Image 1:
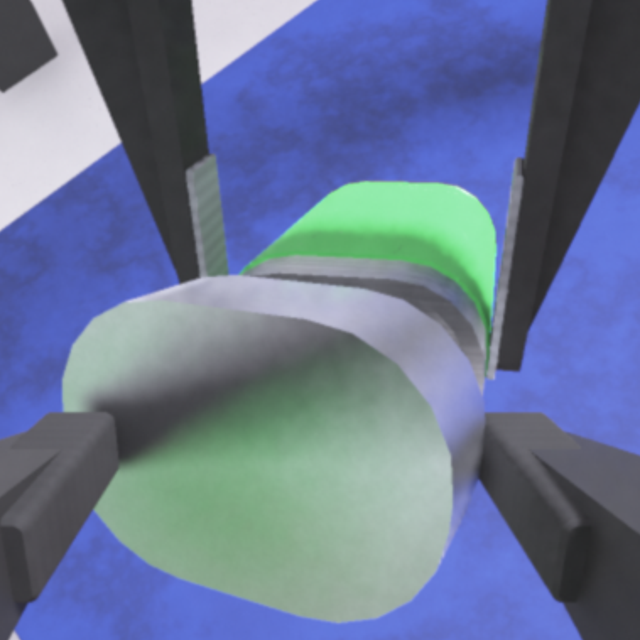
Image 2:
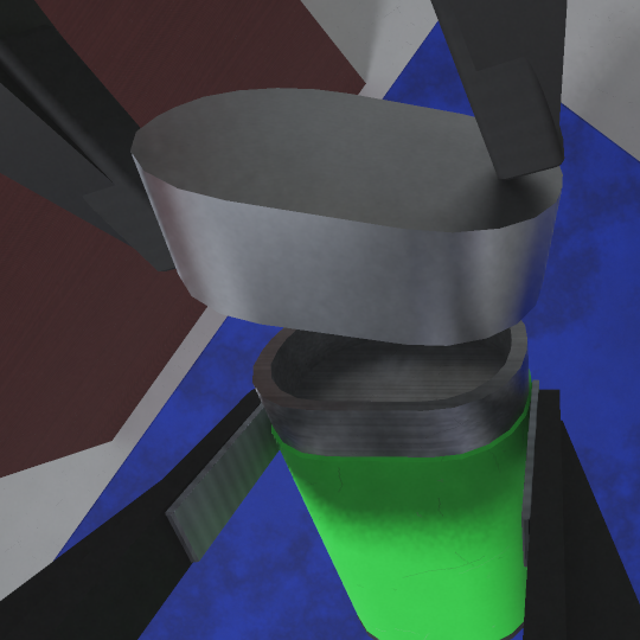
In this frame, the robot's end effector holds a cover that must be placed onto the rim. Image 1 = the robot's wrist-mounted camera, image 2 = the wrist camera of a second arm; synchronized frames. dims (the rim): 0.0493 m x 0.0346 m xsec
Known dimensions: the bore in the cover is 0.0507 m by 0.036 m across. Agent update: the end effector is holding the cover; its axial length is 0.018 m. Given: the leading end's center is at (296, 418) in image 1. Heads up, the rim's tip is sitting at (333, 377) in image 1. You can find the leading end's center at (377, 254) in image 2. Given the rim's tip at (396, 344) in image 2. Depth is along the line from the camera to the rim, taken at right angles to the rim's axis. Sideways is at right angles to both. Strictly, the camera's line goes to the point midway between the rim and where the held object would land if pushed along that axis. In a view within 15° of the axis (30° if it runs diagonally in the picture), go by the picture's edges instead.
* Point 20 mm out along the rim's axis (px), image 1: (304, 433)
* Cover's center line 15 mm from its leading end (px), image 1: (245, 458)
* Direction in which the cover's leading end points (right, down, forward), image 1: [0.43, -0.39, 0.82]
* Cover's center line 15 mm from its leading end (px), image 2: (372, 166)
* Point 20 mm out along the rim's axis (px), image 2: (373, 247)
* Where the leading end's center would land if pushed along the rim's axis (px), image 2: (399, 351)
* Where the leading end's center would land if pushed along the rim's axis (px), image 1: (326, 365)

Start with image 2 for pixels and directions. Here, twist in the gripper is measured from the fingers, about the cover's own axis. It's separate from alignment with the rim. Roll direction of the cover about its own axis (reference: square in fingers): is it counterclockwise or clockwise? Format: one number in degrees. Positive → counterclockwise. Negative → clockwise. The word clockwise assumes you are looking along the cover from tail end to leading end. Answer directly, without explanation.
-1

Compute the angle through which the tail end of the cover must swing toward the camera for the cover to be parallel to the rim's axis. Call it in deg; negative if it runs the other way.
-9

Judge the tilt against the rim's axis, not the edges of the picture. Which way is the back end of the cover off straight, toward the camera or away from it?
Toward the camera, by 9°.

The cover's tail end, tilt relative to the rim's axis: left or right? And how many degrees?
Right, 7°

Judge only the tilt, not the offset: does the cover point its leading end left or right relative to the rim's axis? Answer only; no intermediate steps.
Left

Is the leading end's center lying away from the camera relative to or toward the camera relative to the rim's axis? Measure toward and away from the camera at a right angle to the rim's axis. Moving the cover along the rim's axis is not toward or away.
Toward

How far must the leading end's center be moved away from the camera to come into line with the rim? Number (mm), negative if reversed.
2
